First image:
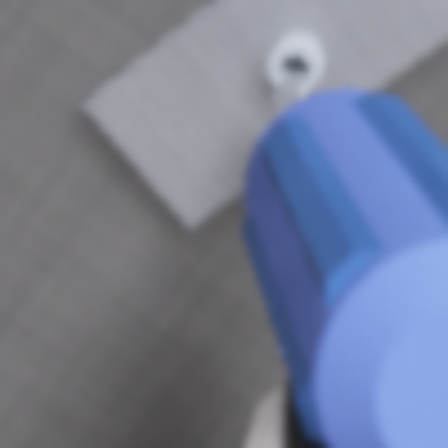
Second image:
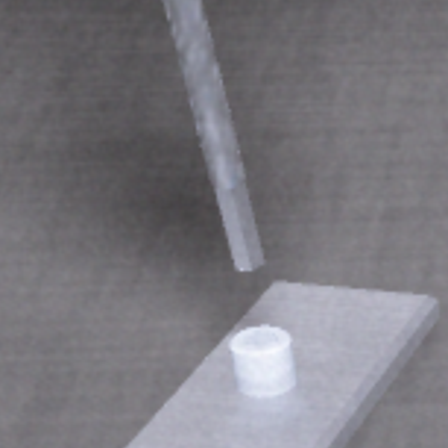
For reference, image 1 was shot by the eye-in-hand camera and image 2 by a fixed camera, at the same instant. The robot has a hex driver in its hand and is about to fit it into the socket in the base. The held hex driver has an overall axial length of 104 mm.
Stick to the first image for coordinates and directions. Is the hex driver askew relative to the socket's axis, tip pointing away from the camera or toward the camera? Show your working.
Tip at (287, 93)
50 mm back along its center line: (347, 192)
If it were straight, that would be at (255, 270)
The difference has a component of 88.2 px toward the camera
At about 11.29 px/mm, that's 88.2 / 11.29 = 7.8 mm
Its back end leans asin(7.8 / 50) = 9° that way, so its tip points away from the camera
Answer: away
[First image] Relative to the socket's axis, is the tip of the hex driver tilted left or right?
left
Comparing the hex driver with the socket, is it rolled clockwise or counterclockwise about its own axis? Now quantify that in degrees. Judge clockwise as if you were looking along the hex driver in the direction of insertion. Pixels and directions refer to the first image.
Hard to tell from this view: probably between 24 deg clockwise and 12 deg counterclockwise. I'd look again from closer, or from another side.
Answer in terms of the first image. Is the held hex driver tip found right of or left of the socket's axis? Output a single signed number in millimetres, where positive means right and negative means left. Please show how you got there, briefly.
Tip at (287, 93), socket at (294, 69)
Gap along the axis ≈ 8.1 mm
Pushed straight in, it lands at (291, 72)
Its miss has a component of 2.6 px left
Scale that way ≈ 9.04 px/mm
Offset = 2.6 / 9.04 = 0.3 mm
Answer: -0.3
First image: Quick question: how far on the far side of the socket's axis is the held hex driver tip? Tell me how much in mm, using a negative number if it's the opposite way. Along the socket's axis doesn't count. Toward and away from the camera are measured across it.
+0.5
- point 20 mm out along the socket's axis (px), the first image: (284, 124)
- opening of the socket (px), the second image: (259, 338)
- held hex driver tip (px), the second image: (249, 263)
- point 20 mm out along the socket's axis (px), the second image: (231, 152)
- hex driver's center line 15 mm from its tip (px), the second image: (216, 135)
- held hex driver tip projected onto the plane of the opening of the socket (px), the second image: (260, 335)
